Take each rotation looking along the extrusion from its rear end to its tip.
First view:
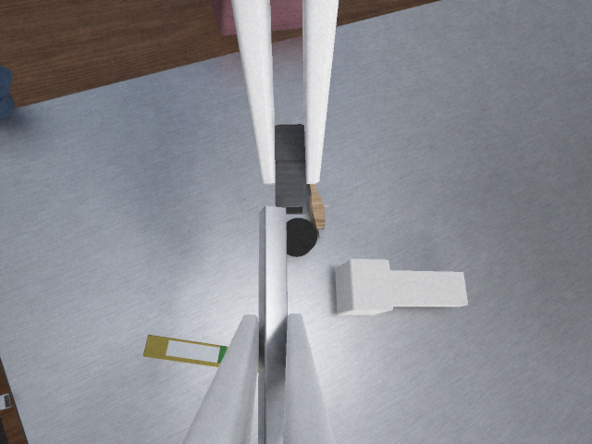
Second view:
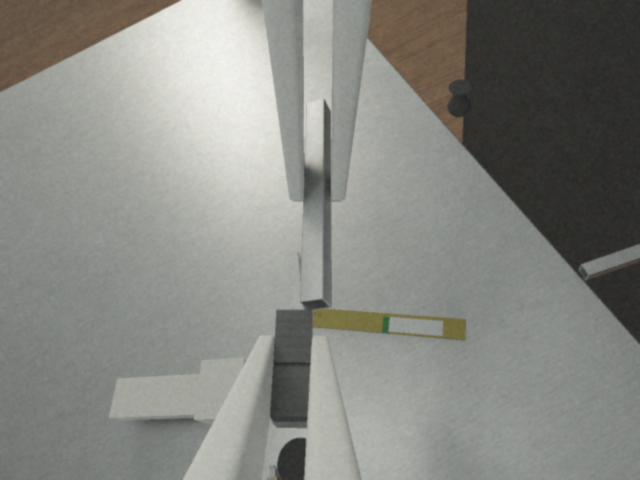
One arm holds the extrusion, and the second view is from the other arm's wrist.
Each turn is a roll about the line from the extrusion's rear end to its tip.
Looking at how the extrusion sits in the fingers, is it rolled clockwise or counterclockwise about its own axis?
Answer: clockwise
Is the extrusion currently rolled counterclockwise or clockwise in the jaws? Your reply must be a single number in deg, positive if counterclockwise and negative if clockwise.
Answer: -21
